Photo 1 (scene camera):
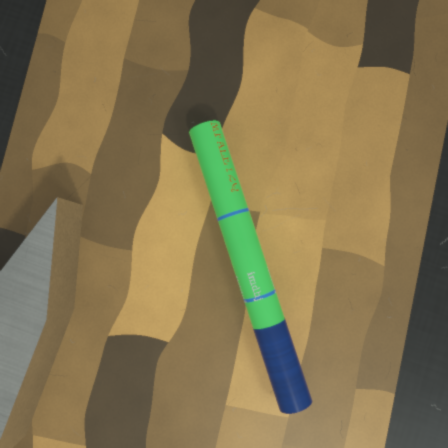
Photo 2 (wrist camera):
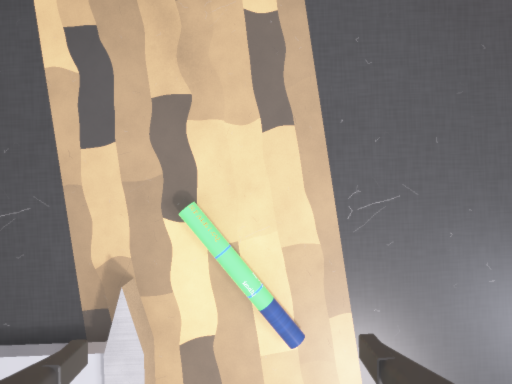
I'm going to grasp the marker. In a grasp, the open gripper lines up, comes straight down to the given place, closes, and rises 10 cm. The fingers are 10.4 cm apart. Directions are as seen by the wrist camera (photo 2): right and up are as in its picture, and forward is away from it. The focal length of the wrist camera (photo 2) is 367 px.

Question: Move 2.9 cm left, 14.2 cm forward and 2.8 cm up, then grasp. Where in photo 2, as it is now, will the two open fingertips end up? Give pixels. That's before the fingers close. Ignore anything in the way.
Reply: (134, 235) and (269, 233)

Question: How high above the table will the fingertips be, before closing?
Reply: 1.9 cm

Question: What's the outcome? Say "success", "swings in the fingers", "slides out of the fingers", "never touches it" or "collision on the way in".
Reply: never touches it
